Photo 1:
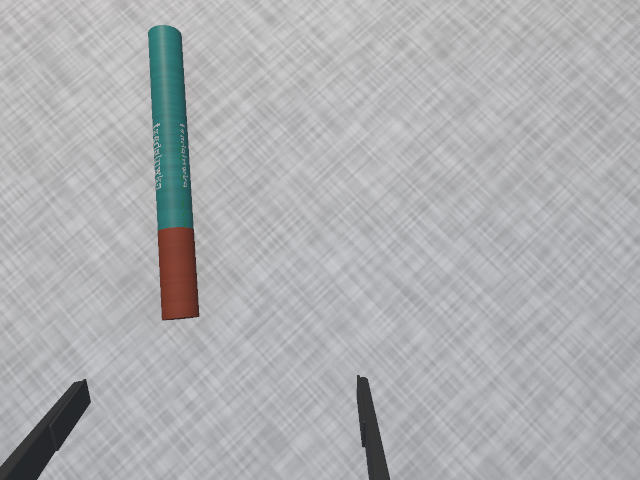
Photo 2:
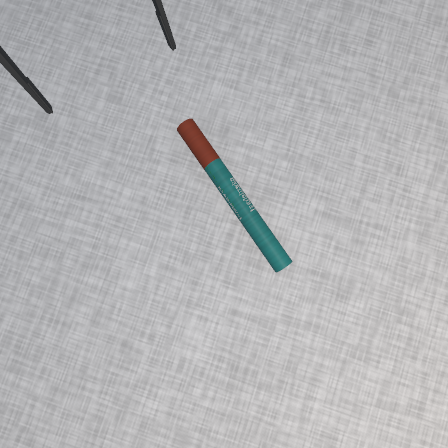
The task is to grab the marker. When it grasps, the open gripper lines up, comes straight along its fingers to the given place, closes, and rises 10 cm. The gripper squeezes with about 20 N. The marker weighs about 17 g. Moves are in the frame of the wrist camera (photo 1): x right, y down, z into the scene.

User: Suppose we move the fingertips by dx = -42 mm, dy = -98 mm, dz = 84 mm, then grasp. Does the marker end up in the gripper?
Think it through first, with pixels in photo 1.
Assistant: Open fingertips: (84, 136) and (257, 133)
Their height above the table: 5 mm
Way in: clear.
The fingers overlap it by 15 mm from their tips.
Width at the pads: 16 mm
Once gripped, the pads press on it about 5° from head-on.
Weight: about 17 g
Center of mass: (172, 169)
The pads can hold that.
Answer: Yes.

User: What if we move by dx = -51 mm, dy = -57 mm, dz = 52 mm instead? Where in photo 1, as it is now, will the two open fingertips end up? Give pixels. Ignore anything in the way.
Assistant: (25, 217) and (224, 214)

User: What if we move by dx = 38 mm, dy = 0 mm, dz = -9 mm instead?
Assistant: (204, 399) and (488, 395)

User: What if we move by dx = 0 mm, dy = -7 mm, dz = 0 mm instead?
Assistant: (88, 368) and (356, 364)

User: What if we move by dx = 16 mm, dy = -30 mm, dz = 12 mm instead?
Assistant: (153, 290) and (401, 287)

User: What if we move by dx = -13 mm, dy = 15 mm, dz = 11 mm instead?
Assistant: (65, 424) and (315, 421)

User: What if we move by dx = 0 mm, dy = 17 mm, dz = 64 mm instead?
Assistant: (157, 383) and (345, 381)

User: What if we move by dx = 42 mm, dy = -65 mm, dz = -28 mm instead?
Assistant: (202, 169) and (529, 164)

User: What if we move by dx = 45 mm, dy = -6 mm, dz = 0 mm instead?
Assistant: (232, 372) and (500, 368)
